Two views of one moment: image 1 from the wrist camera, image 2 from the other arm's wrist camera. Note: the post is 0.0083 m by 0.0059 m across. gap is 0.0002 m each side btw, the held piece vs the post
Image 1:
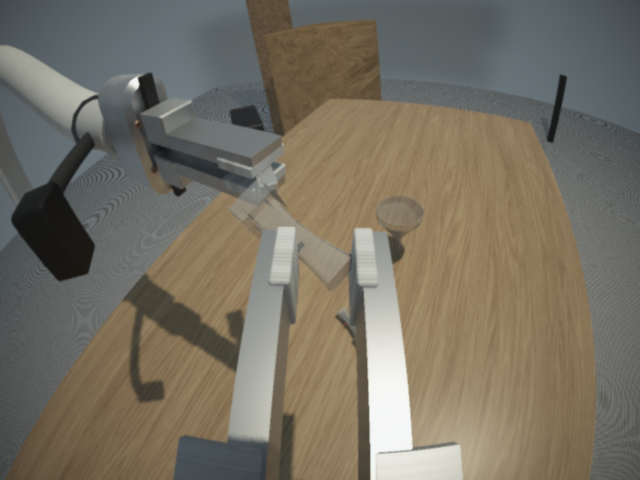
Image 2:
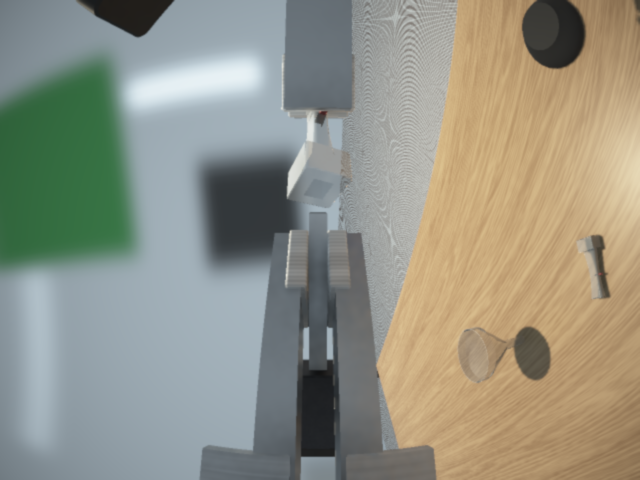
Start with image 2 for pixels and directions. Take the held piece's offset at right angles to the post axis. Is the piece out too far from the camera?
No
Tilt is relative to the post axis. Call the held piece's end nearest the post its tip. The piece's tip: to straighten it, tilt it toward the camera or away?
Away, by 25°.
